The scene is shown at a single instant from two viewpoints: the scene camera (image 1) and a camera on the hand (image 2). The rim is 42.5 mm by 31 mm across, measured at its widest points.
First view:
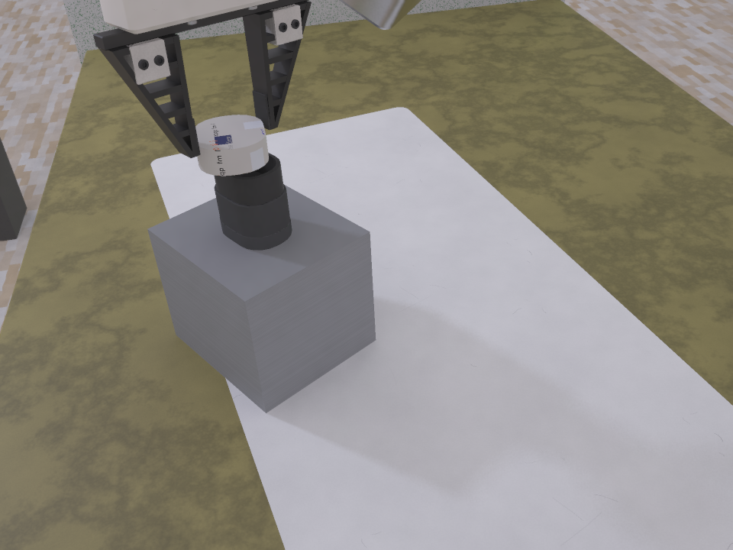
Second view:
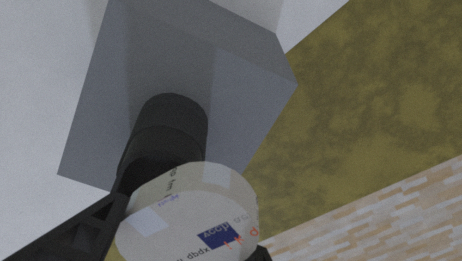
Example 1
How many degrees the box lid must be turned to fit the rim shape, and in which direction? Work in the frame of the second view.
30° counterclockwise
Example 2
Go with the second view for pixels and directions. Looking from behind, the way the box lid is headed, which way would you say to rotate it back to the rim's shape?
Counterclockwise.
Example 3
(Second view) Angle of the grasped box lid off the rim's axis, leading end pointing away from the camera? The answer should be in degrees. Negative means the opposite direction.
-2
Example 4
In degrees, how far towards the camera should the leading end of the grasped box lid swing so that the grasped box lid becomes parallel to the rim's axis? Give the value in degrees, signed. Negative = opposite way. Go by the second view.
-2
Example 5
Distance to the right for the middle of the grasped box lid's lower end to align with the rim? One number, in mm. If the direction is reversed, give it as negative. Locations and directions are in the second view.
-15
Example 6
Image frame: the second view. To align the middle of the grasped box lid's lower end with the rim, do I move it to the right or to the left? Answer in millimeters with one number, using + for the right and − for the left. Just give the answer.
-15
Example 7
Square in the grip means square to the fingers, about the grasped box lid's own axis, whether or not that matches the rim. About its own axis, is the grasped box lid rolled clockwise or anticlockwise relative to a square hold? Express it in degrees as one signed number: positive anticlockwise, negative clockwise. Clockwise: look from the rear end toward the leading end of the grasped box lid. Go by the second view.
-30
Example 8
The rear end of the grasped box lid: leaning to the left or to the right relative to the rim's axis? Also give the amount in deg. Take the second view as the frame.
3° left
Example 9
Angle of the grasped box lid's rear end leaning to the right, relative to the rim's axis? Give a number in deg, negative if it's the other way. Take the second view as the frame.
-3
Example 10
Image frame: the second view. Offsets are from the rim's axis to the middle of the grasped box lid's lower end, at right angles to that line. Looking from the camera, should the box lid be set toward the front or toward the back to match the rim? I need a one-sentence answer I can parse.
It should be set toward the back.
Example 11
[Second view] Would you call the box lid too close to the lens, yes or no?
Yes
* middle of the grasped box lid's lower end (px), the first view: [233, 156]
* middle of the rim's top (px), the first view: [245, 161]
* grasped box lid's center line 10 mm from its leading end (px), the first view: [230, 139]
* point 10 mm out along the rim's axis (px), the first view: [243, 145]
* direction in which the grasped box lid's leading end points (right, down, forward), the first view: [0.04, 0.84, 0.55]
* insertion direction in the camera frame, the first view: [0.05, 0.80, 0.60]
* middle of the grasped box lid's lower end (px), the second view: [192, 209]
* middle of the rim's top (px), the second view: [153, 194]
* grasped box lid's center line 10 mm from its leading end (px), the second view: [187, 230]
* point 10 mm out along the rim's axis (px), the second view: [148, 212]
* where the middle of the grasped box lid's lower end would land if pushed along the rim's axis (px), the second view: [194, 187]
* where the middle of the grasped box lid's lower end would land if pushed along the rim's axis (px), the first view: [236, 176]
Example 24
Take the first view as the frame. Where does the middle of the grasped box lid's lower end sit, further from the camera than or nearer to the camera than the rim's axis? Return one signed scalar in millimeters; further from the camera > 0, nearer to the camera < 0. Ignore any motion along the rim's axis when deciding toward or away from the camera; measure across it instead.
-15
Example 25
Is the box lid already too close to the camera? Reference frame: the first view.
Yes
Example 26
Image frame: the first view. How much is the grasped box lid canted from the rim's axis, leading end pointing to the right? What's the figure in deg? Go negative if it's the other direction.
-1
